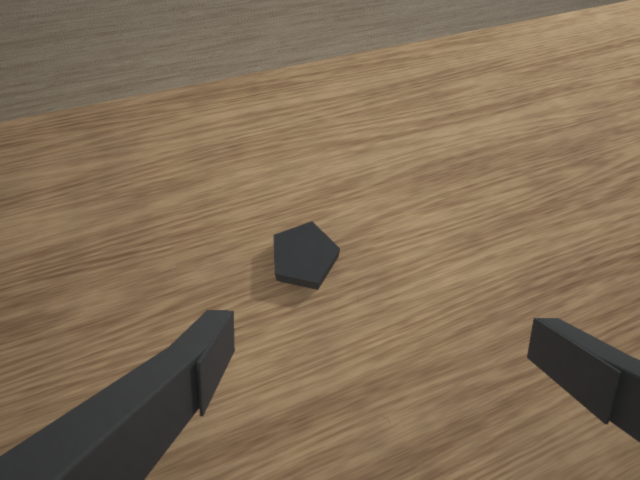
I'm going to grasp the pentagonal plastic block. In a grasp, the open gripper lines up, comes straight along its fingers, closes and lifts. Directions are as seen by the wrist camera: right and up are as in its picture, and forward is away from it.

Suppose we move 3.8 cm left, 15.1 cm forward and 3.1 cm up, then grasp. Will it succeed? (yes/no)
yes

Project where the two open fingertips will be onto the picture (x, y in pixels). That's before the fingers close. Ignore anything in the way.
[238, 242] and [364, 245]

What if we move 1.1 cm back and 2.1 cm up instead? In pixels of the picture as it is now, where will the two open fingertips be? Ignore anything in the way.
[224, 274] and [553, 283]

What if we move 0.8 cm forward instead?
[240, 324] and [515, 331]

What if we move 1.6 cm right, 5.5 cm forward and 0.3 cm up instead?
[293, 295] and [490, 300]

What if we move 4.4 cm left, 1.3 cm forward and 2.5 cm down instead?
[133, 382] and [398, 387]

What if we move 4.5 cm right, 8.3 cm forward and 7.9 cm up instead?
[342, 165] and [511, 170]

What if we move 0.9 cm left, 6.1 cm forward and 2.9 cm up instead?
[247, 245] and [439, 251]

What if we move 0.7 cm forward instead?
[239, 325] and [517, 332]
